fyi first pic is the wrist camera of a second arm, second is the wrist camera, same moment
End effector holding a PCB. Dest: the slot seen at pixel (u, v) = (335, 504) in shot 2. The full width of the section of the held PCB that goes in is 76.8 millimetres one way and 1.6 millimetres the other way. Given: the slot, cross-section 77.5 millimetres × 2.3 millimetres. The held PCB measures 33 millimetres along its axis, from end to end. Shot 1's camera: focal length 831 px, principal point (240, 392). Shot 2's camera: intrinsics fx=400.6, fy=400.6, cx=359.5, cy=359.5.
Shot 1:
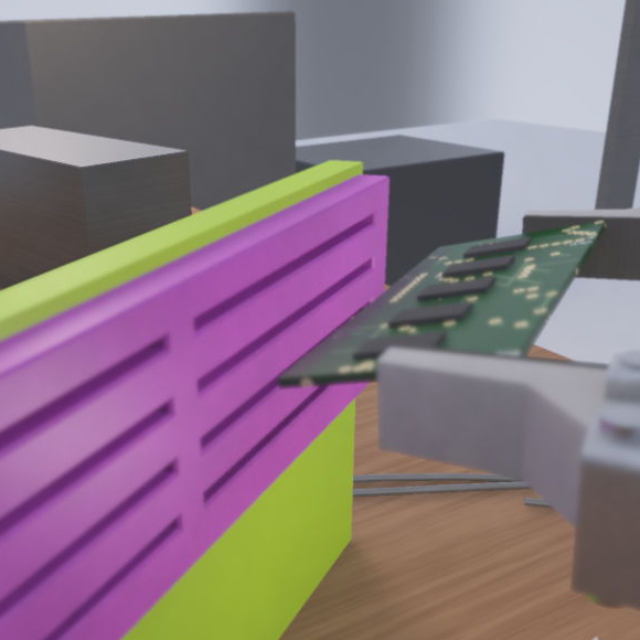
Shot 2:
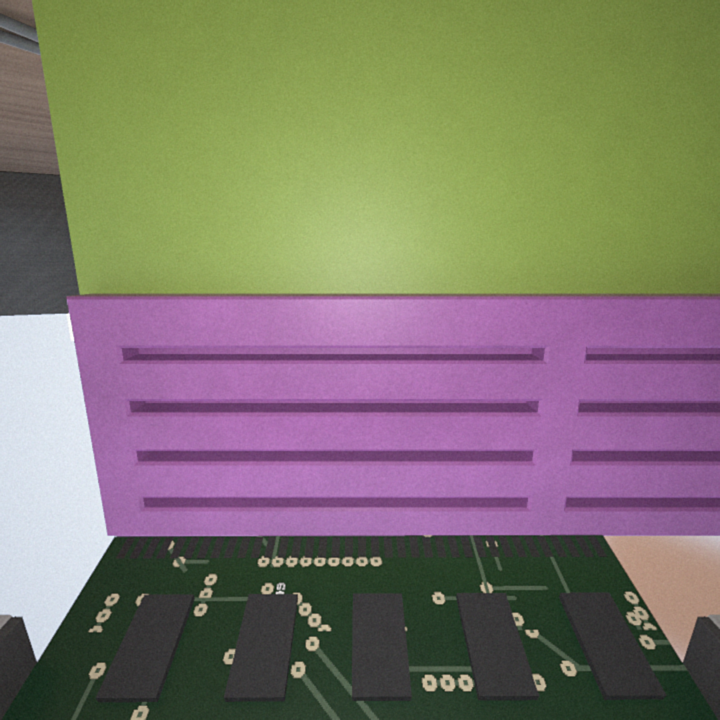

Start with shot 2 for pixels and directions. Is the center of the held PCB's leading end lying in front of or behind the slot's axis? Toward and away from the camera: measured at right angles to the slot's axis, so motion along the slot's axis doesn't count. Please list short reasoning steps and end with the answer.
Shot 2: leading end at (359, 537), slot at (335, 504)
Shot 1: leading end at (374, 303), slot at (303, 261)
Let g be the gap along the axis, d the offset away from shot 2's camera, and s the offset to the right in shot 2
s ≈ 4.5 mm
In shot 2 it looks 4.7 mm out along the axis: 0.55 g + 0.83 d - 0.04 s = 4.7
In shot 1 it looks 13.5 mm out along the axis: 0.92 g - 0.1 d - 0.39 s = 13.5
Solving: g = 16.1 mm, d = -4.8 mm
Answer: in front
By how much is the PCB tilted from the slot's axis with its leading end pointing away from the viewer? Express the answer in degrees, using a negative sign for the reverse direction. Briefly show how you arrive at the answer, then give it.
Leading end at (359, 537)
20 mm back along its center line: (359, 689)
If it were straight, that would be at (359, 659)
The difference has a component of 36.0 px away from the viewer
At about 7.0 px/mm, that's 36.0 / 7.0 = 5.1 mm
Its rear end leans asin(5.1 / 20) = 15° that way, so its leading end points toward the viewer
Answer: -15
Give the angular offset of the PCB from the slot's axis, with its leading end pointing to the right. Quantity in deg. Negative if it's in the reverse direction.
-1
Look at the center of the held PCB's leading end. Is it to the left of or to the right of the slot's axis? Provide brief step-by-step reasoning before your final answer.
Leading end at (359, 537), slot at (335, 504)
Gap along the axis ≈ 16.1 mm
Pushed straight in, it lands at (359, 483)
Its miss has a component of 22.7 px to the right
Scale that way ≈ 5.02 px/mm
Offset = 22.7 / 5.02 = 4.5 mm
Answer: right
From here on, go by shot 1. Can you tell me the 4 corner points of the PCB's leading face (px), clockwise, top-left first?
(281, 374), (435, 249), (437, 256), (284, 384)
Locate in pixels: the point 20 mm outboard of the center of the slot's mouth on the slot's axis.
(406, 273)
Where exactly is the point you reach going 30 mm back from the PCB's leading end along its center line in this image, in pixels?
(550, 281)
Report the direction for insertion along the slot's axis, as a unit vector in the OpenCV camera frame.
[-0.88, -0.18, 0.45]
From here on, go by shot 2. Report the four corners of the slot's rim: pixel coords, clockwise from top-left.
(146, 499), (524, 499), (523, 509), (148, 509)
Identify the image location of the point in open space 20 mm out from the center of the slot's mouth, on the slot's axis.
(327, 581)
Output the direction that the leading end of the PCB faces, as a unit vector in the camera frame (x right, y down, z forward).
[0.00, -0.48, 0.88]
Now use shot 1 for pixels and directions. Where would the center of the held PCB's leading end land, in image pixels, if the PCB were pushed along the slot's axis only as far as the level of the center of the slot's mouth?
(292, 292)
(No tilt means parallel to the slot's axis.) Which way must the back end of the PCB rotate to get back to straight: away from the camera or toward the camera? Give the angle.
Away from the camera, 5°
